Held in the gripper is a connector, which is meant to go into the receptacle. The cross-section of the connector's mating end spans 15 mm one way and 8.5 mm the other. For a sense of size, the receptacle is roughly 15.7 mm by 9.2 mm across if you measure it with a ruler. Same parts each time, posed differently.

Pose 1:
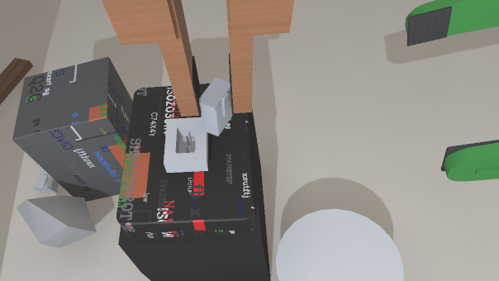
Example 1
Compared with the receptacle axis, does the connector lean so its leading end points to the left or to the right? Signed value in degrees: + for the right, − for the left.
-1
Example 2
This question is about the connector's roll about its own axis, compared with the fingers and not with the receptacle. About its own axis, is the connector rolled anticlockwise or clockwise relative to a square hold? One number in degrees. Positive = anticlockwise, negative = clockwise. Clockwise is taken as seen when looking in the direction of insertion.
-29
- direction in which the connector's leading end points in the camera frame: [0.07, 0.55, 0.83]

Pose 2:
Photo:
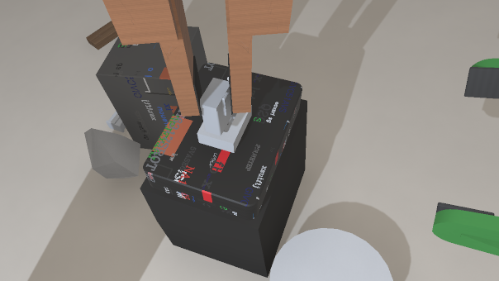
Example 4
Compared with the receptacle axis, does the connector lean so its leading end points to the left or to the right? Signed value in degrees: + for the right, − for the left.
1
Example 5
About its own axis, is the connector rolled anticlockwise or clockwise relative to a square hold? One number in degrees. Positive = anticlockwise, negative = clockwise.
-25
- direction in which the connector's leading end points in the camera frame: [0.11, 0.53, 0.84]

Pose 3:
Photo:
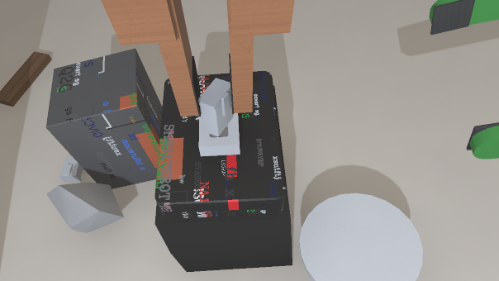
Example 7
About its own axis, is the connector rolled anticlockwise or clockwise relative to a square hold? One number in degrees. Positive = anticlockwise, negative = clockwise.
-31
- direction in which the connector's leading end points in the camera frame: [0.09, 0.58, 0.81]

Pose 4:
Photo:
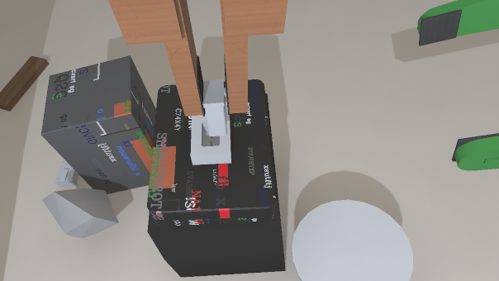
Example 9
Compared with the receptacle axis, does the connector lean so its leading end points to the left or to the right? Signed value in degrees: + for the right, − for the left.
0
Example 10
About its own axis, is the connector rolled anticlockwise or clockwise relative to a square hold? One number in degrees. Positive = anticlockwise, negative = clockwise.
0
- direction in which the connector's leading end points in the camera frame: [0.11, 0.65, 0.75]

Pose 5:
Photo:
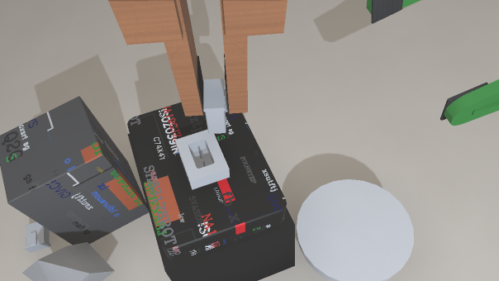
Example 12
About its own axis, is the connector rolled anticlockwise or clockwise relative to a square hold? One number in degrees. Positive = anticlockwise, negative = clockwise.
0
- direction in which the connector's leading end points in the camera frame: [0.08, 0.47, 0.88]

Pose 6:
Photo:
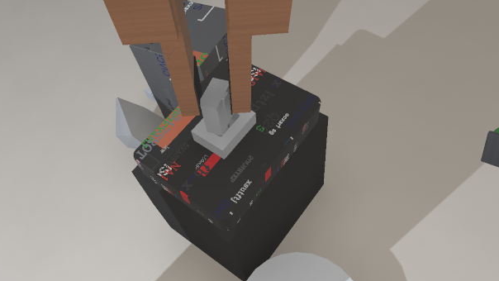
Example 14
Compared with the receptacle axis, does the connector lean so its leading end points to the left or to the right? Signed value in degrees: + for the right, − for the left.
1
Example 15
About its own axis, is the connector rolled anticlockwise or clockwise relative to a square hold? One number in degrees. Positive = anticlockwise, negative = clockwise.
-24
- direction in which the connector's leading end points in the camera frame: [0.15, 0.52, 0.84]

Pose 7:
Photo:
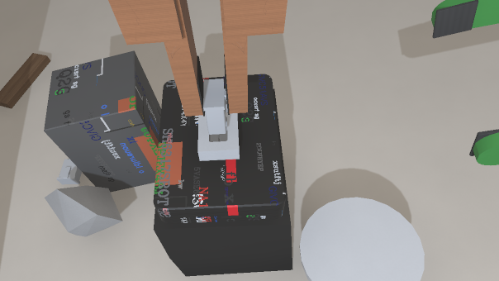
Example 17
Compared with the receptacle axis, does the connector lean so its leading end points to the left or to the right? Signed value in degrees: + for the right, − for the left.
0
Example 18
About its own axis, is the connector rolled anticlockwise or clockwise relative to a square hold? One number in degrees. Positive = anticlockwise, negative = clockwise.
0
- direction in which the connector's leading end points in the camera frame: [0.09, 0.52, 0.85]

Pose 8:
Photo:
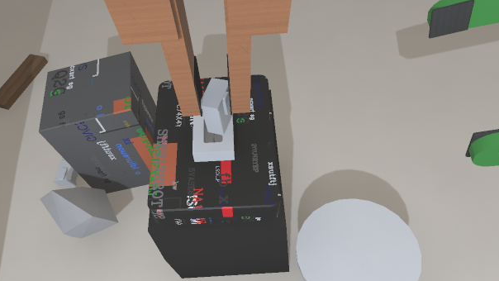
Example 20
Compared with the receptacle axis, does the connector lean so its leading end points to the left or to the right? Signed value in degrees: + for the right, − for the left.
4
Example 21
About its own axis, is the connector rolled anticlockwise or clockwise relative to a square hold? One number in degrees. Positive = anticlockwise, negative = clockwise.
-21
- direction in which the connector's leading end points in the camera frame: [0.15, 0.51, 0.84]
